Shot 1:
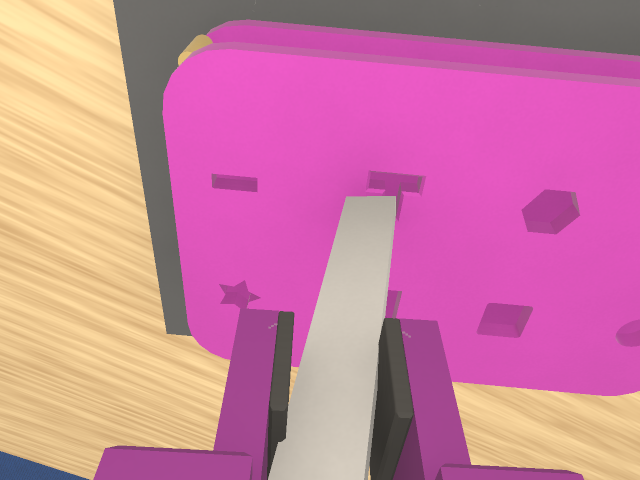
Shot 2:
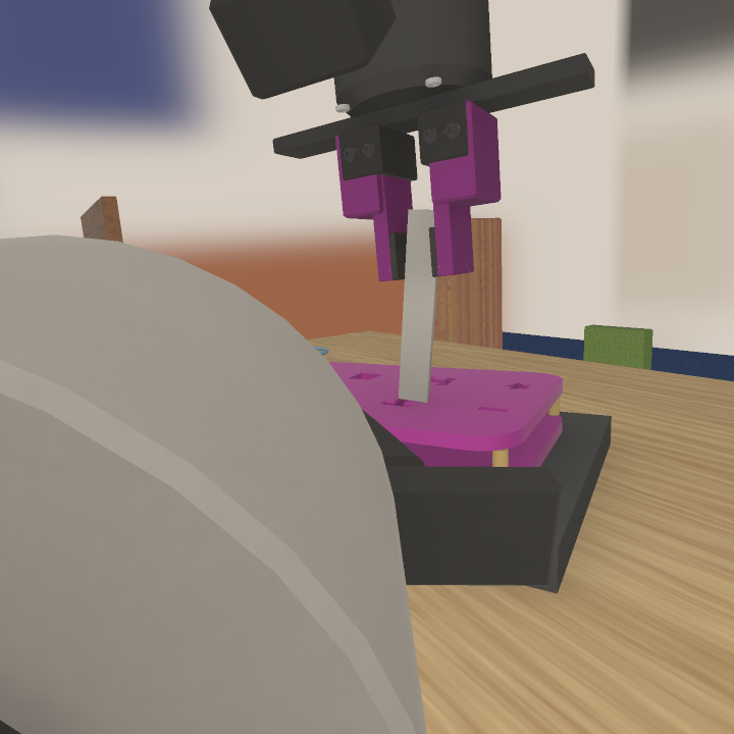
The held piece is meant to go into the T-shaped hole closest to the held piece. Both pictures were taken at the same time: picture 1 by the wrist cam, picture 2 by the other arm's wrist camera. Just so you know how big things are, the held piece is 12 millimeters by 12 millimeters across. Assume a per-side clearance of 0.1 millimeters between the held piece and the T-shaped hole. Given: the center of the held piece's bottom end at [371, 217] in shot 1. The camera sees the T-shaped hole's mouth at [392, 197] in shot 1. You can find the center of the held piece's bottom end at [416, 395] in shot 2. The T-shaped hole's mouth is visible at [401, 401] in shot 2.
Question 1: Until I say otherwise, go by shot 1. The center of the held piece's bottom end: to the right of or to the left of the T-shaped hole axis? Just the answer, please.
Left
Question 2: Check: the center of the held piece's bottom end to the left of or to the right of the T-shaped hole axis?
Left
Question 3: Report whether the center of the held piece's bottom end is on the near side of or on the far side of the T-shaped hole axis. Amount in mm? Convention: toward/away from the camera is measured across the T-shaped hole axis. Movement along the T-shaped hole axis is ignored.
Far side, 4.5 mm
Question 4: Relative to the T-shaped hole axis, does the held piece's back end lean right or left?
Left
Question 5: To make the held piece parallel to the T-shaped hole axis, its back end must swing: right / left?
Right
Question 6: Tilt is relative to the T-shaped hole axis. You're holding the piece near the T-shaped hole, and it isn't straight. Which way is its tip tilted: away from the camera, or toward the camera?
away
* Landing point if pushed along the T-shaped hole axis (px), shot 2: [416, 398]
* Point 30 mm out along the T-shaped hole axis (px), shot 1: [401, 279]
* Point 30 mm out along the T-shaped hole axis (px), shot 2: [397, 329]
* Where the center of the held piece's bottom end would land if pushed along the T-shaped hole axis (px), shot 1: [371, 214]
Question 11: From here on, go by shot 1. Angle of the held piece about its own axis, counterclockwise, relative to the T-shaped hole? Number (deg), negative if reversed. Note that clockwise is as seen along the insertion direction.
11
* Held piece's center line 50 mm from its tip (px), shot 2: [423, 276]
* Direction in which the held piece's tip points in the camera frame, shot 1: [0.18, -0.56, 0.81]
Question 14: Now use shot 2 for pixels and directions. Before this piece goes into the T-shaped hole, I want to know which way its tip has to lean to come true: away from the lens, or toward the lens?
Toward the lens
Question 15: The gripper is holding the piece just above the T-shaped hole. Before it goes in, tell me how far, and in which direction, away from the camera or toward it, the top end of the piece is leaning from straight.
5 degrees, toward the camera
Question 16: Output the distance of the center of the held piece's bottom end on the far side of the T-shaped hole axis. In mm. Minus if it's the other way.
3.1
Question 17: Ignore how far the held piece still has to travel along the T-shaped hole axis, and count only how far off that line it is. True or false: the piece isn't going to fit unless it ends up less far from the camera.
True
